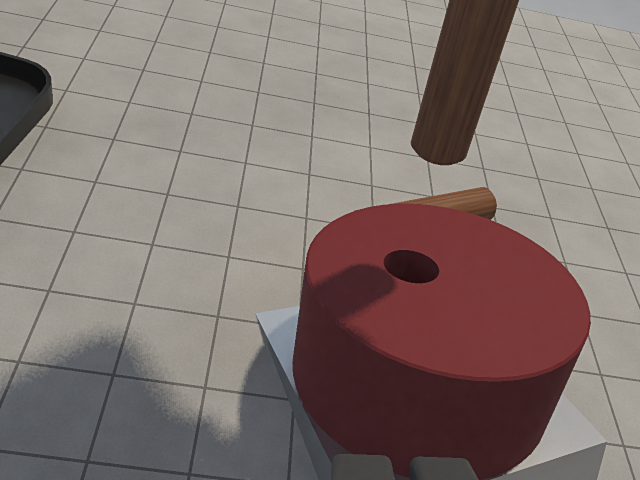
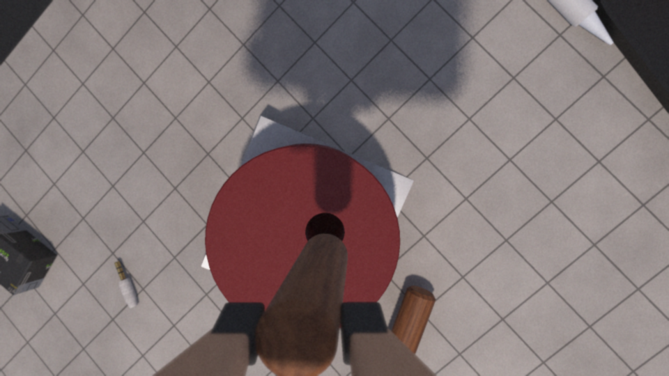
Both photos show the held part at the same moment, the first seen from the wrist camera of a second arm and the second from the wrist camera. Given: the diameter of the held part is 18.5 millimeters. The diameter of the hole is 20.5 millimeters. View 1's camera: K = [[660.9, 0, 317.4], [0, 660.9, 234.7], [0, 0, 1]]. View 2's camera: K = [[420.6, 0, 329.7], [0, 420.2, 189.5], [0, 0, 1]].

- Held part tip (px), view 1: [437, 153]
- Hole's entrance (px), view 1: [411, 266]
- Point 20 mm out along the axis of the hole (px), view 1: [422, 219]
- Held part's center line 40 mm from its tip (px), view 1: [473, 34]
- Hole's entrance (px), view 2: [325, 232]
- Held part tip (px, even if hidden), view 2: [325, 255]
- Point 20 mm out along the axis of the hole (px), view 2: [325, 241]
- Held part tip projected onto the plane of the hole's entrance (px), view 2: [325, 230]
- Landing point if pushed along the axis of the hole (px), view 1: [409, 267]
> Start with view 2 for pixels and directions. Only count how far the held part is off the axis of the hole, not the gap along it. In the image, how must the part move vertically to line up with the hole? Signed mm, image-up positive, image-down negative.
-1.0 mm
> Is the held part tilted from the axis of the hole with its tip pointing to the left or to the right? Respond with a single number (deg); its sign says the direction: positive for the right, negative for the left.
5
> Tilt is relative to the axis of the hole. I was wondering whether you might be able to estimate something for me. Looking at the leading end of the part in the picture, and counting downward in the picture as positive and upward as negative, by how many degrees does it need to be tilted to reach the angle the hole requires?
-3°
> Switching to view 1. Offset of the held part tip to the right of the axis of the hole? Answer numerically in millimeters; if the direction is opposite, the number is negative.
-0.5
